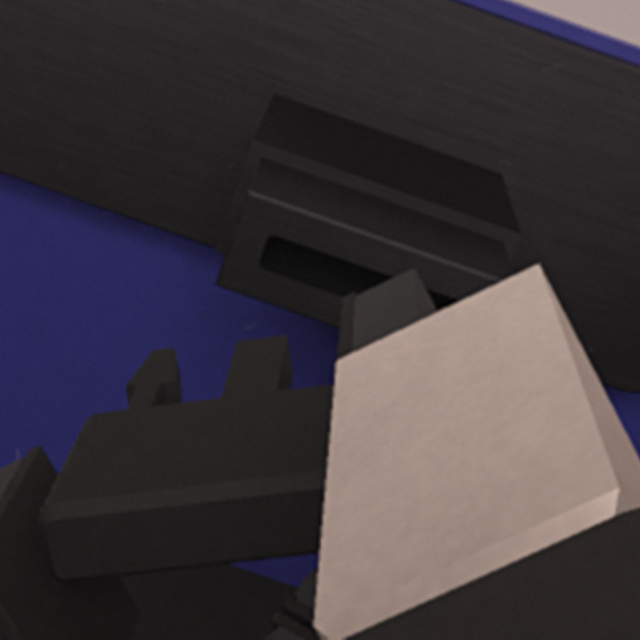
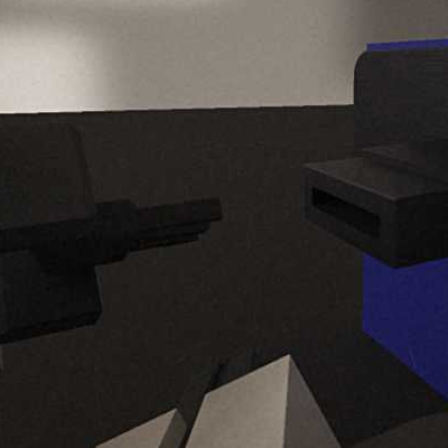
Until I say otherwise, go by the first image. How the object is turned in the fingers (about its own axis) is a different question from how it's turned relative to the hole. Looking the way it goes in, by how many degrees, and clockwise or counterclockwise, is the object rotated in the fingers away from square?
It's rotated 19° clockwise away from square.
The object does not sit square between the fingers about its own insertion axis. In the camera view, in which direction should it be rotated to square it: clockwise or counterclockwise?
Counterclockwise
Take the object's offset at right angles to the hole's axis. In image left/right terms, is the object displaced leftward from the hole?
Yes
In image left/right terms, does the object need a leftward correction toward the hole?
No
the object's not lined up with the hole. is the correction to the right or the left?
to the right
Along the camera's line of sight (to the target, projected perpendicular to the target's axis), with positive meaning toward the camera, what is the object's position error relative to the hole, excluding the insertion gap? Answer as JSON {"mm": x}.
{"mm": 1.1}
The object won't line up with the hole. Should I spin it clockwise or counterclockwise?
Spin it 28° clockwise.
